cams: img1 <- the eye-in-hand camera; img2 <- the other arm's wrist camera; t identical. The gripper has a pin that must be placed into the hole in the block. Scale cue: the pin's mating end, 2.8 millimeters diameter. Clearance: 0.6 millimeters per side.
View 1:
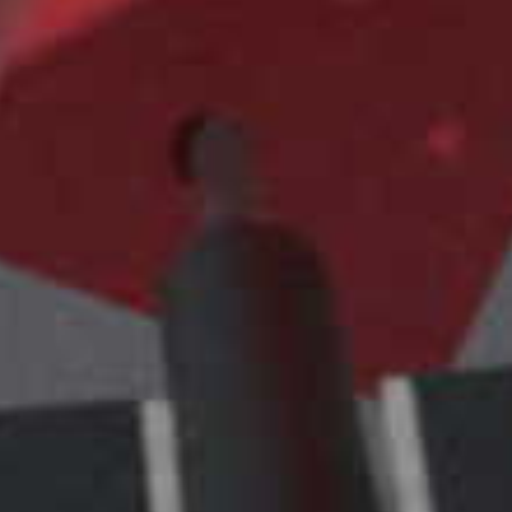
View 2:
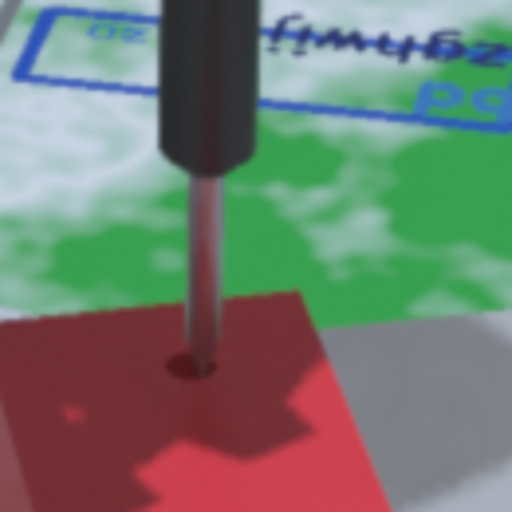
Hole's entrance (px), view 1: [210, 152]
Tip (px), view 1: [216, 115]
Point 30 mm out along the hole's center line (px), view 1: [230, 475]
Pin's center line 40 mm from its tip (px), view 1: [278, 504]
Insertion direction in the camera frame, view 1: [0.05, -0.33, 0.94]
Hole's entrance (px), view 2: [190, 366]
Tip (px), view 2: [202, 377]
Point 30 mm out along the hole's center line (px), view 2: [191, 22]
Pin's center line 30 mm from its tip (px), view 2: [209, 48]
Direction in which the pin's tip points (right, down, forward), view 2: [-0.02, 0.69, 0.72]
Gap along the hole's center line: 0.2 mm
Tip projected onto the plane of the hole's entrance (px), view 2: [202, 379]
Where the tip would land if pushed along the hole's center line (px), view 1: [215, 113]
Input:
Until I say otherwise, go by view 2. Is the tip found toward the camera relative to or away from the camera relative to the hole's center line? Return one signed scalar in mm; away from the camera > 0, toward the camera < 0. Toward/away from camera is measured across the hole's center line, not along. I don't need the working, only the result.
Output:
-1.9
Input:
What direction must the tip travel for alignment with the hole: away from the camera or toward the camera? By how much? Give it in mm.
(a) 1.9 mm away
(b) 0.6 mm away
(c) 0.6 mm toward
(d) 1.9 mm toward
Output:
a
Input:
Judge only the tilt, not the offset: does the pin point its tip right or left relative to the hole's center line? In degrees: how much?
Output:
Left, 0.7°
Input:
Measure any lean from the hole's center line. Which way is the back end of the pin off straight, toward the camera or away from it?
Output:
Toward the camera, by 4.2°.
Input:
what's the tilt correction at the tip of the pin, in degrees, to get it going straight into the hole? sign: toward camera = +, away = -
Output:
+4.2°
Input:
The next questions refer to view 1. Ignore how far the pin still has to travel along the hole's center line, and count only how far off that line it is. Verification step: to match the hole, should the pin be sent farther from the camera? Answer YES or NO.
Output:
YES
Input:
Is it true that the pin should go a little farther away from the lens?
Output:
Yes
